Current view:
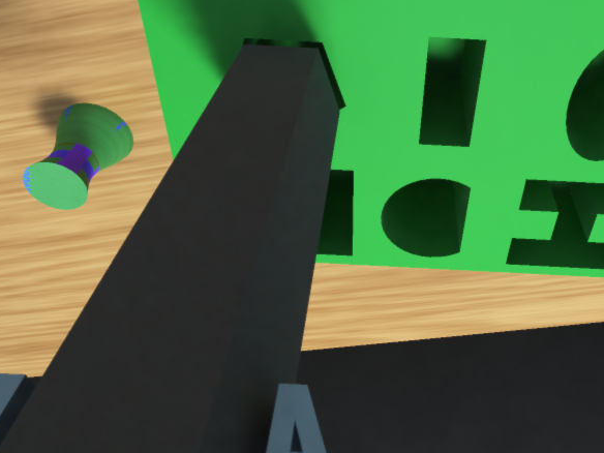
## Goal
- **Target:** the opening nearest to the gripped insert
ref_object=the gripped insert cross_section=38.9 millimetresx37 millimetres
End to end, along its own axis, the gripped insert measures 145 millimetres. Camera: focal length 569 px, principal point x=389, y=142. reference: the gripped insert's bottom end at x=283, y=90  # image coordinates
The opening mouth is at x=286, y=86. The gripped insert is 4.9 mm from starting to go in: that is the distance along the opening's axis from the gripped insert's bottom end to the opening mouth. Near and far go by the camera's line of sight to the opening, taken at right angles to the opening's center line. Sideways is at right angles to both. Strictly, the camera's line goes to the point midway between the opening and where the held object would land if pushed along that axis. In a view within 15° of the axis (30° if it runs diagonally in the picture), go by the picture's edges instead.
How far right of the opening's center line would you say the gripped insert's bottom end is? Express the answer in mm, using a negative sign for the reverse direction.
-0.5

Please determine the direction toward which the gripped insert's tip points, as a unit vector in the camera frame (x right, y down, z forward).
[0.00, -0.51, 0.86]

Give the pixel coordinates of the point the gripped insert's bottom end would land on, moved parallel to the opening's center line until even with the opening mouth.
x=286, y=83

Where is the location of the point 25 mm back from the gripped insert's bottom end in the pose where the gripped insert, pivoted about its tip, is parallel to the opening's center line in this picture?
x=269, y=132

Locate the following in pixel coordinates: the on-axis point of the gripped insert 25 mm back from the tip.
x=270, y=126

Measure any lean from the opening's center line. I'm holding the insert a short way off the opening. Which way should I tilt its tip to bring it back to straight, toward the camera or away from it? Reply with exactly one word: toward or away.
toward

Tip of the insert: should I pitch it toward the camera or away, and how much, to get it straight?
Toward, 5°

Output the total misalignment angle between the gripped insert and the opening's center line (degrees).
5
